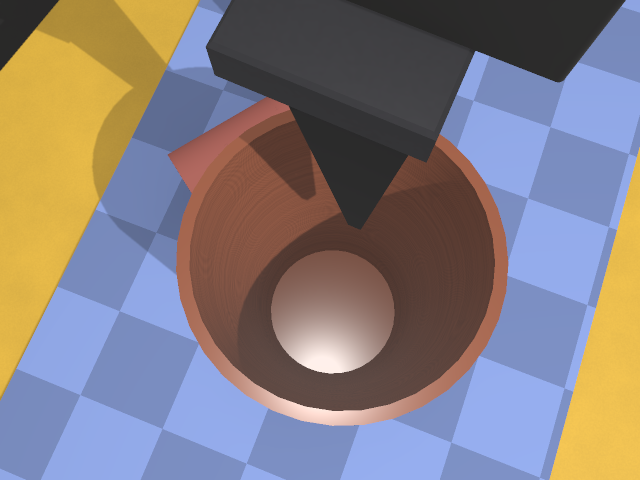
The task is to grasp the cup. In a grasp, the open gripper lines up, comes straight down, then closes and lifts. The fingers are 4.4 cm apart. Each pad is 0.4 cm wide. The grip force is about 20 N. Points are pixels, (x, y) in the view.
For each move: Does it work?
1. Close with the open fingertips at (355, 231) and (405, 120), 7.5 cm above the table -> Yes
